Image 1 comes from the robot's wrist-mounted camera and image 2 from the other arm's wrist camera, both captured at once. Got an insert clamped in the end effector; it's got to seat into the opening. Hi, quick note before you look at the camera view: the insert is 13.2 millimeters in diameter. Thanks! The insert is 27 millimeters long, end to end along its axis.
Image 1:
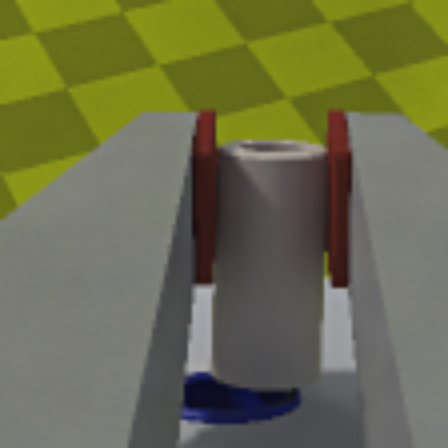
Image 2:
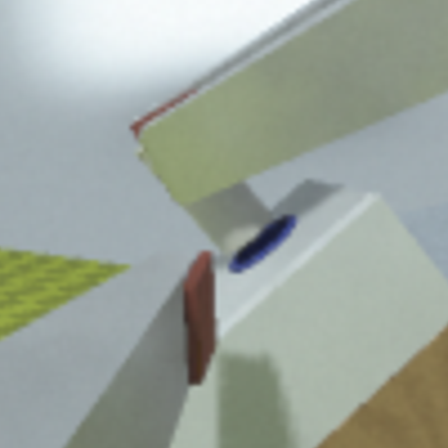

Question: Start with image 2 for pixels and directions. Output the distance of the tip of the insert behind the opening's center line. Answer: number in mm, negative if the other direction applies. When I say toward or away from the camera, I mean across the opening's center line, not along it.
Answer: 4.6
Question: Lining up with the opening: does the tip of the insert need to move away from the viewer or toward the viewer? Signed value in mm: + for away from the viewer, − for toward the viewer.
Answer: -4.6
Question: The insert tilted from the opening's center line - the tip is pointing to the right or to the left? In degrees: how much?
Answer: 0°
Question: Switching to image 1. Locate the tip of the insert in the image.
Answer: (265, 373)
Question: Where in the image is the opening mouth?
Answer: (227, 391)
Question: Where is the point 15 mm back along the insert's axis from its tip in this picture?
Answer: (270, 250)
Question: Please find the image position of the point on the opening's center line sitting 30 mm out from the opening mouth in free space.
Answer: (226, 142)
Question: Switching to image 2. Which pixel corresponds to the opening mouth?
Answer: (261, 241)
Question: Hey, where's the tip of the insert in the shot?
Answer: (247, 234)
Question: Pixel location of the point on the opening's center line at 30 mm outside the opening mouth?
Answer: (164, 126)
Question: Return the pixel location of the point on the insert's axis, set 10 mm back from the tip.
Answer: (216, 197)
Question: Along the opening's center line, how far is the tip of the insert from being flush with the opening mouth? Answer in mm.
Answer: 1.9 mm
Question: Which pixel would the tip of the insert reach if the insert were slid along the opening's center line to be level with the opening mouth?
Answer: (253, 240)
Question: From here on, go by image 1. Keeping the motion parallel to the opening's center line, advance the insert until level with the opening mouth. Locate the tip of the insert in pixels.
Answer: (265, 387)
